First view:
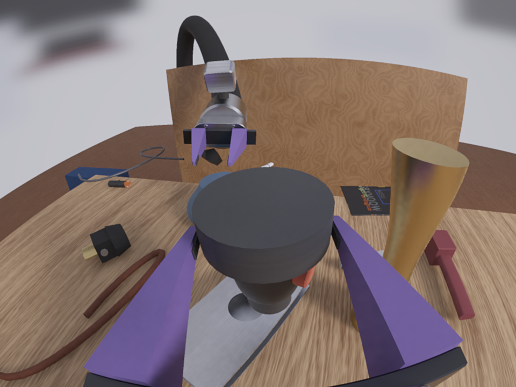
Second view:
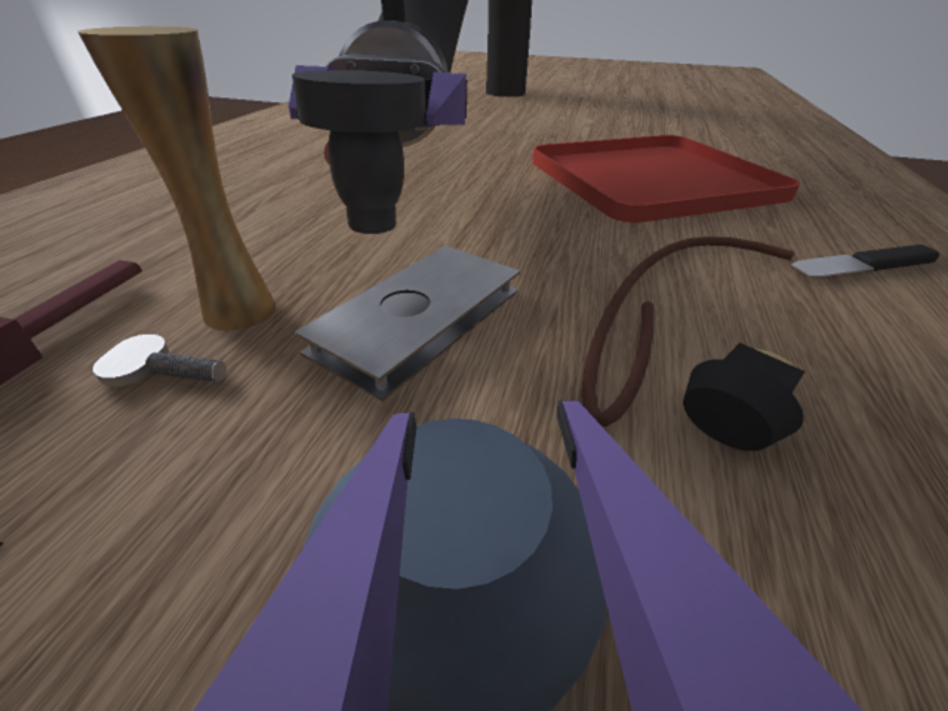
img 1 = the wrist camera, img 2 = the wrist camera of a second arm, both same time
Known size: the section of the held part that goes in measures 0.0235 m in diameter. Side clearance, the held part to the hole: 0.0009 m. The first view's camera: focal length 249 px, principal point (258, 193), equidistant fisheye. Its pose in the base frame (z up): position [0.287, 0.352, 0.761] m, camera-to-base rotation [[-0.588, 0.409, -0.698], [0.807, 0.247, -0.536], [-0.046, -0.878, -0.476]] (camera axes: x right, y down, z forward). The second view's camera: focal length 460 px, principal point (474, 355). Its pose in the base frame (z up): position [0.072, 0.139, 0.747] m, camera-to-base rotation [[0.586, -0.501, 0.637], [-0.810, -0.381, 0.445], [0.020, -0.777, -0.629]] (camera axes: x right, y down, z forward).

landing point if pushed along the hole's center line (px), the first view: (270, 327)
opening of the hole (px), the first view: (246, 306)
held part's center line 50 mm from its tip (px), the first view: (264, 225)
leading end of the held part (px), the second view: (372, 225)
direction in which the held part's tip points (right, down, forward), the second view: [-0.05, 0.81, 0.58]
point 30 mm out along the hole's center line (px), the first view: (242, 277)
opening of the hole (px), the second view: (405, 302)
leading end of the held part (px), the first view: (269, 297)
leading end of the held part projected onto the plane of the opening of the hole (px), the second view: (379, 284)
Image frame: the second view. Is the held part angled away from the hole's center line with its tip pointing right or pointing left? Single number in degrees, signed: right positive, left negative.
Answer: -2
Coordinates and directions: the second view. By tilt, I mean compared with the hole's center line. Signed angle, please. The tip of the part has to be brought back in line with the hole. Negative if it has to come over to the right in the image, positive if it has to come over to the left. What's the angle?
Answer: -2°
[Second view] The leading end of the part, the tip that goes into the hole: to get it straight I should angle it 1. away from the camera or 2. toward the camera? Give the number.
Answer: 1
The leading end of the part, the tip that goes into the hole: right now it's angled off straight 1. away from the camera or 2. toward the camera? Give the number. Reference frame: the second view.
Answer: 2
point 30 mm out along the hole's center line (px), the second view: (400, 248)
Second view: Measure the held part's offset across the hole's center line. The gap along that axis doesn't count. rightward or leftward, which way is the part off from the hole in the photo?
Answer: leftward
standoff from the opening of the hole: 32.9 mm
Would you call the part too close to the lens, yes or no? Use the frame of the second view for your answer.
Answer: No
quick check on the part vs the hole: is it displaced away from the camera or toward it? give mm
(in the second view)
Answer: away from the camera, 20.5 mm
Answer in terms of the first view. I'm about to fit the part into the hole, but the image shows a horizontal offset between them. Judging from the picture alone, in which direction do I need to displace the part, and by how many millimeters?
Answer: Left, 14.3 mm.
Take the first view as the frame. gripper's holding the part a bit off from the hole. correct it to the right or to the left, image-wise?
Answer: to the left
